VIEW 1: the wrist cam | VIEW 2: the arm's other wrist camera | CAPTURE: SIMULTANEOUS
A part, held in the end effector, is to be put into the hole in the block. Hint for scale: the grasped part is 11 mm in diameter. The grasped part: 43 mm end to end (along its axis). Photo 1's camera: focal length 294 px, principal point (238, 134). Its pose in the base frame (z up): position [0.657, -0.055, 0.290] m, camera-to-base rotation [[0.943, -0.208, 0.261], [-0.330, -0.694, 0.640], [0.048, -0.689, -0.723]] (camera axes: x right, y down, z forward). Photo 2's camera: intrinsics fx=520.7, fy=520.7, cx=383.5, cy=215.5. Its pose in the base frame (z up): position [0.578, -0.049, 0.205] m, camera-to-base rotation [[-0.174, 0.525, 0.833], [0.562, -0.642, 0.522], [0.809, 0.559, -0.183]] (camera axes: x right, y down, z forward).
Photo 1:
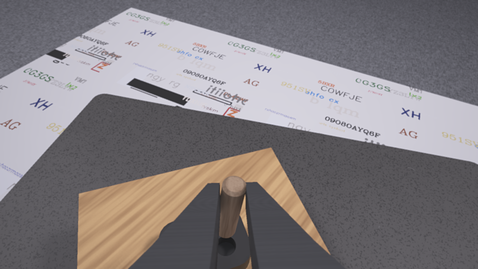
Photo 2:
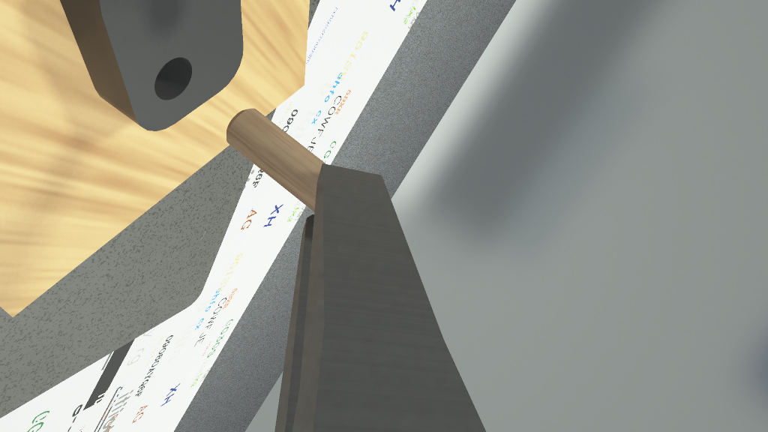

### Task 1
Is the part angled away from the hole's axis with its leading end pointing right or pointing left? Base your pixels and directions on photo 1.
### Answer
left
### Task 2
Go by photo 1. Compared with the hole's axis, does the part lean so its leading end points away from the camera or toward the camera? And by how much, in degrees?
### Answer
0°
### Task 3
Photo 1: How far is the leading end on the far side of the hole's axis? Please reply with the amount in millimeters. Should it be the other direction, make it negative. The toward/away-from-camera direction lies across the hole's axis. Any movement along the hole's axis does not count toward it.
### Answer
-0.4
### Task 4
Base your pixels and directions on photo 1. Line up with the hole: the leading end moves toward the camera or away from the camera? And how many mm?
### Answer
0.4 mm away
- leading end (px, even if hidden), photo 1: (225, 229)
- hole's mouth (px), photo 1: (225, 245)
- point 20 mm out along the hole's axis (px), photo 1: (226, 230)
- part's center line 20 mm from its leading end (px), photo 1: (229, 210)
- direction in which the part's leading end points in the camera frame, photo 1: [-0.13, 0.69, 0.71]
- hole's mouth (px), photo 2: (173, 79)
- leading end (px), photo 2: (238, 123)
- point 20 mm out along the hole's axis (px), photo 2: (232, 119)
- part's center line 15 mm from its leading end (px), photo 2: (283, 159)
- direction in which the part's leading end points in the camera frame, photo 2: [-0.78, -0.61, 0.13]
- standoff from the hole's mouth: 22.3 mm
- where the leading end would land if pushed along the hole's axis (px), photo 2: (172, 77)
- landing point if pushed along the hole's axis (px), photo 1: (224, 246)
